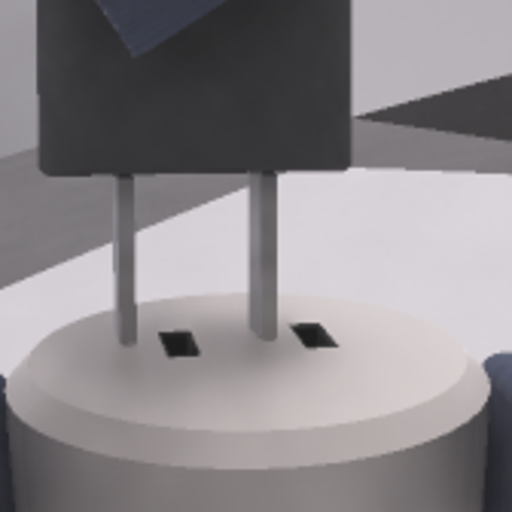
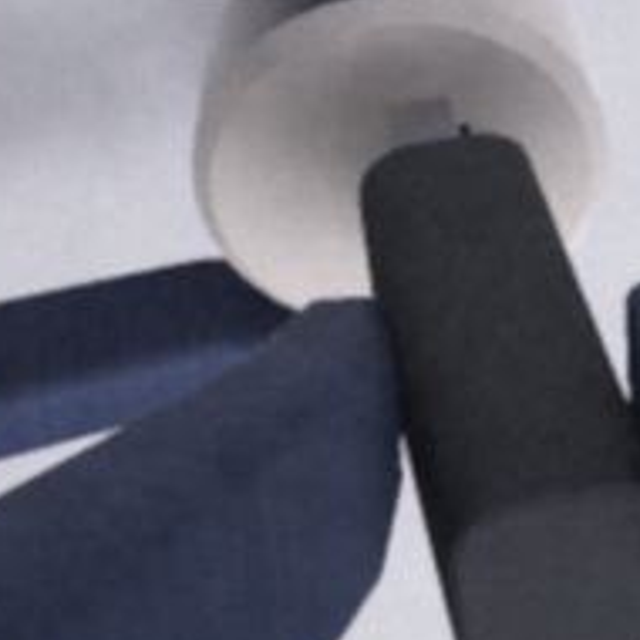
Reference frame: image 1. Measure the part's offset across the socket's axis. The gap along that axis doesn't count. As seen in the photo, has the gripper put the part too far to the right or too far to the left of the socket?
It has put it too far to the left.

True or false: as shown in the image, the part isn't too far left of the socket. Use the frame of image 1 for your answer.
False

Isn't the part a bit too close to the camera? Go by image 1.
Yes

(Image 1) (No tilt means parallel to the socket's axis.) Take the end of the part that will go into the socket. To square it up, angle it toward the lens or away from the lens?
Away from the lens

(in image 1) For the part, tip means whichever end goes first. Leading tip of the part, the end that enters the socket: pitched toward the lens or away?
Toward the lens
